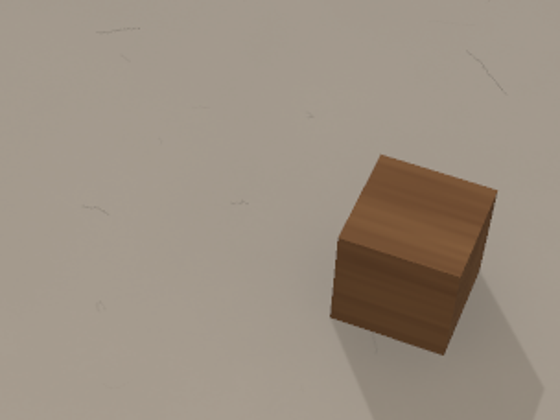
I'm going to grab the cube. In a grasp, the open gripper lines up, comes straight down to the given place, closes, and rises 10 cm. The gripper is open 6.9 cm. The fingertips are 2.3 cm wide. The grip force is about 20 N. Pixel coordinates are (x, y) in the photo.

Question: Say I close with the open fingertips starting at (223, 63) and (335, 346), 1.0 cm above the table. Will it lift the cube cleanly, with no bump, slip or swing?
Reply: No.
